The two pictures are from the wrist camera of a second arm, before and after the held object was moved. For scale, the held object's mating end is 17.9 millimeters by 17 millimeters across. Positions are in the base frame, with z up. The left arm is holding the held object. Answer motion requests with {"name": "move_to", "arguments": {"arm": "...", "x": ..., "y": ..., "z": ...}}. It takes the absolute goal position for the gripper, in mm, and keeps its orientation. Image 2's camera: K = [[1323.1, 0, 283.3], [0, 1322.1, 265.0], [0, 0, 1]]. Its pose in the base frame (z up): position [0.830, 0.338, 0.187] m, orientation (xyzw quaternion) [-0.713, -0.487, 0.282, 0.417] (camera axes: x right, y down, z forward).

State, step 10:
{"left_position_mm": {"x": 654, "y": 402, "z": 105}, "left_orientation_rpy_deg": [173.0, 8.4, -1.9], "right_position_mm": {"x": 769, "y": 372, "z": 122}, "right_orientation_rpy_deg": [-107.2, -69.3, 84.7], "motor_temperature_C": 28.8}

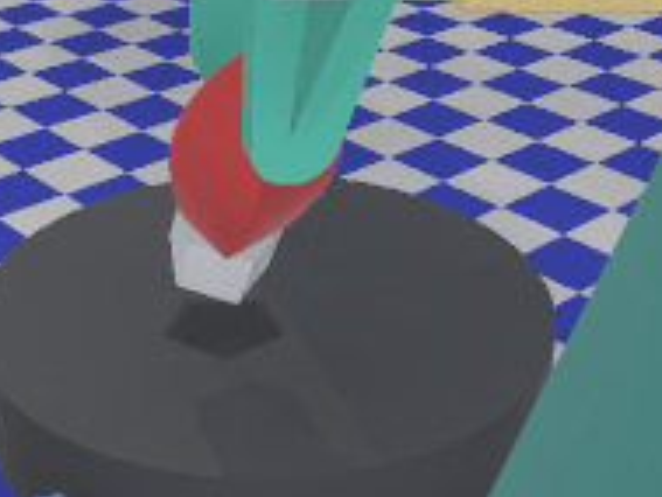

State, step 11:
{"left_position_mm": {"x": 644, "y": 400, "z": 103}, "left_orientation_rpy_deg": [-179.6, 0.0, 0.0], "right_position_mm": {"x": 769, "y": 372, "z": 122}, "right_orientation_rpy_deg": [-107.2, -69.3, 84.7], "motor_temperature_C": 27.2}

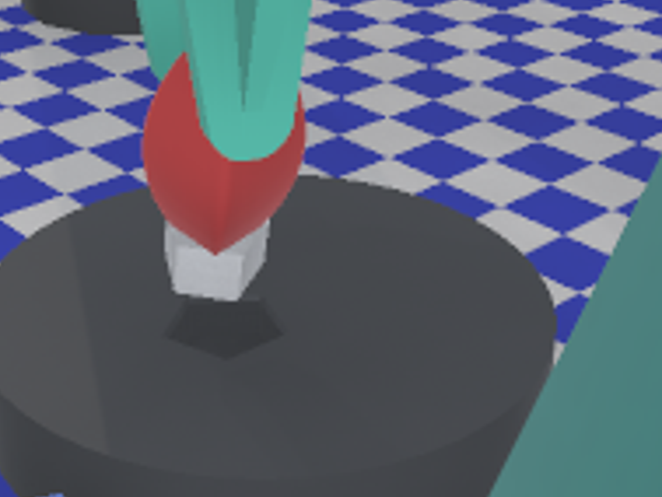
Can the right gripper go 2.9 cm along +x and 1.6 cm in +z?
{"name": "move_to", "arguments": {"arm": "right", "x": 798, "y": 372, "z": 138}}
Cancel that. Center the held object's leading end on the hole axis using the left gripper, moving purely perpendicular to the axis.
{"name": "move_to", "arguments": {"arm": "left", "x": 643, "y": 403, "z": 103}}
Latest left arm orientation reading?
[-179.6, 0.0, 0.0]
